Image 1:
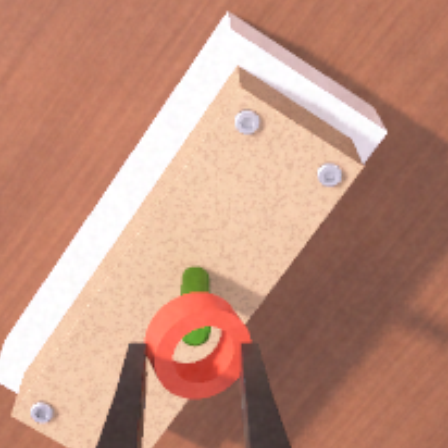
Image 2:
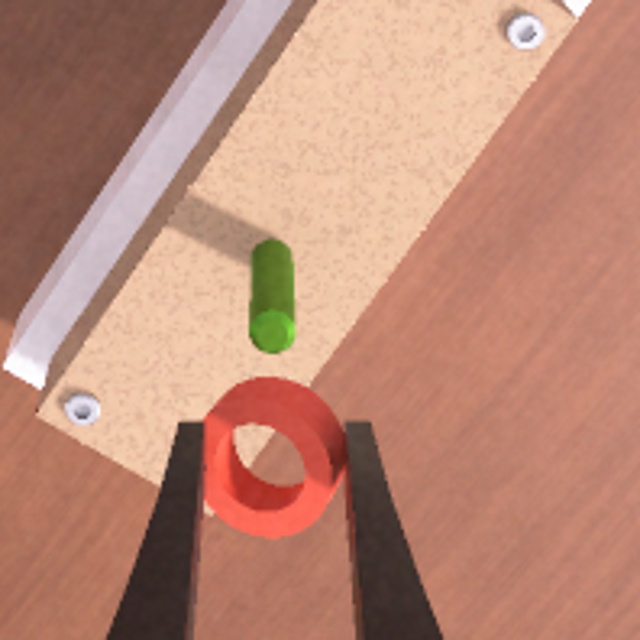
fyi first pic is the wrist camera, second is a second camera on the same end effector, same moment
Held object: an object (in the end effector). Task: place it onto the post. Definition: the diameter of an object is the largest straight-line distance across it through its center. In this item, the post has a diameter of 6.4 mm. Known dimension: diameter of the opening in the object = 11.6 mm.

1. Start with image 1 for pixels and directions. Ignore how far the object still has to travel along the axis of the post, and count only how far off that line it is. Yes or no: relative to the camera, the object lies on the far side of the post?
No
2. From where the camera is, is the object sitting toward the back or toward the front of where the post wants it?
front
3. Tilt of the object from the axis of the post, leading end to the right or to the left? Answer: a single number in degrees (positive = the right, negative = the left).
-18.3
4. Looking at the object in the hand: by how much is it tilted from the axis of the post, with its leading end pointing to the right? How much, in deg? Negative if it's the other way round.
-18.3
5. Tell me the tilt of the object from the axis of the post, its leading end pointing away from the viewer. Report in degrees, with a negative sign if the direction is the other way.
-2.6
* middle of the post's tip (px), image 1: [194, 335]
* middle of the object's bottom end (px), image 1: [191, 335]
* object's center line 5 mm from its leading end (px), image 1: [200, 349]
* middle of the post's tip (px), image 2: [272, 335]
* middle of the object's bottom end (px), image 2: [277, 443]
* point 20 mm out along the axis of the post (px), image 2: [273, 407]
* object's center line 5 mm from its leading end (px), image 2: [265, 461]
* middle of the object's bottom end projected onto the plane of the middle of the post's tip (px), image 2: [276, 388]
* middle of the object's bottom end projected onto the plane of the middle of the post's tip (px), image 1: [192, 300]
